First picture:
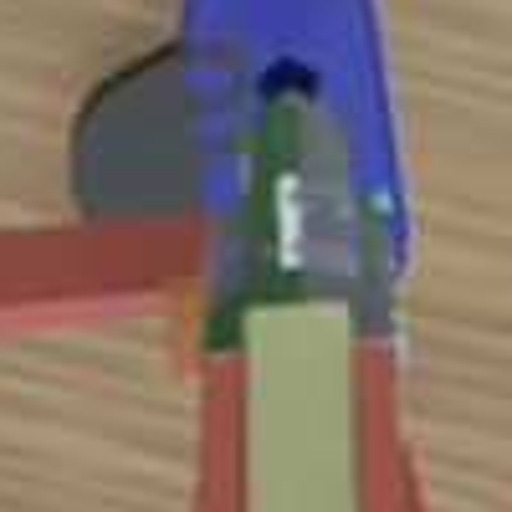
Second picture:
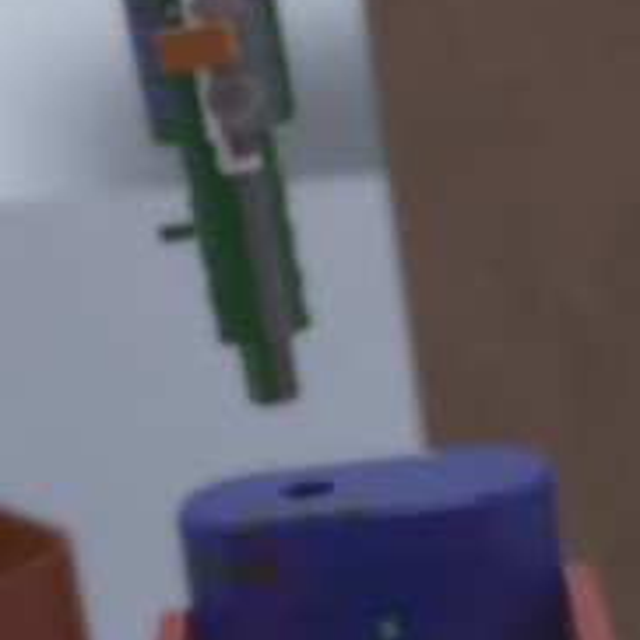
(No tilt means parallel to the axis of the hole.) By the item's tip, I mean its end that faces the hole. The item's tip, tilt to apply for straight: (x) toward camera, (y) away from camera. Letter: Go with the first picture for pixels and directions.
x

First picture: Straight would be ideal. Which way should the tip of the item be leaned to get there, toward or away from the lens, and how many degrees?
Toward the lens, 3.0°

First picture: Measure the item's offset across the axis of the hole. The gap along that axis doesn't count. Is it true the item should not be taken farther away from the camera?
No

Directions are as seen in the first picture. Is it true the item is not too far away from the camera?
Yes
